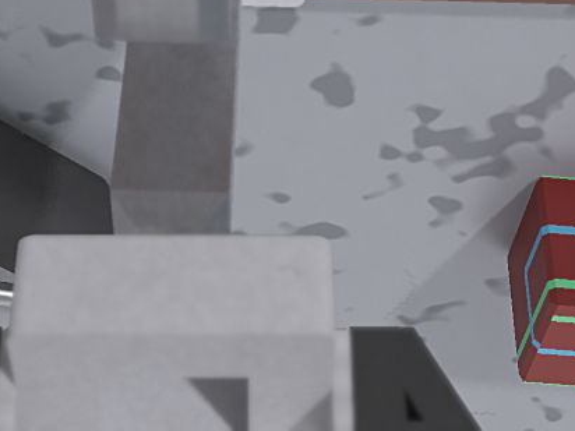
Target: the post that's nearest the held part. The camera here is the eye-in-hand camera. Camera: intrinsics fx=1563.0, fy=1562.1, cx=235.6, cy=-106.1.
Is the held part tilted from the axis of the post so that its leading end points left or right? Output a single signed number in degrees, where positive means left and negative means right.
2

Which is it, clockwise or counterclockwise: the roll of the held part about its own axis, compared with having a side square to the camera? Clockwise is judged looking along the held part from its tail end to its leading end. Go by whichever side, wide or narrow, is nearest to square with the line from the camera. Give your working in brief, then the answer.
Across its leading end, its midline runs from (31, 315) to (324, 315)
Square to the camera, that would run from (31, 312) to (324, 318)
So it's rolled about 2° counterclockwise
Final answer: counterclockwise

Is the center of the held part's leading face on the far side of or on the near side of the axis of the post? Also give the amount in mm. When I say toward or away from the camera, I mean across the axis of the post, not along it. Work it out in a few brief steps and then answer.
Leading end at (178, 315), post at (169, 246)
Gap along the axis ≈ 8.8 mm
Pushed straight on, it lands at (185, 212)
Its miss has a component of 35.6 px to the near side
Scale that way ≈ 7.33 px/mm
Offset = 35.6 / 7.33 = 4.9 mm
Final answer: near side, 4.9 mm

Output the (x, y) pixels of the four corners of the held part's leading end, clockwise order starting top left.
(17, 232), (331, 232), (319, 388), (44, 388)

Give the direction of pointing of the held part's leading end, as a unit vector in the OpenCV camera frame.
[0.00, -0.70, 0.72]

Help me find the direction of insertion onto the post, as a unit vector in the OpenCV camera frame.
[0.04, -0.70, 0.72]

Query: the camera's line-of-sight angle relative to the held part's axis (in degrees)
59°

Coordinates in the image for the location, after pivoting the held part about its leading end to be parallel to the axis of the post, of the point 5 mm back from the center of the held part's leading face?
(173, 379)
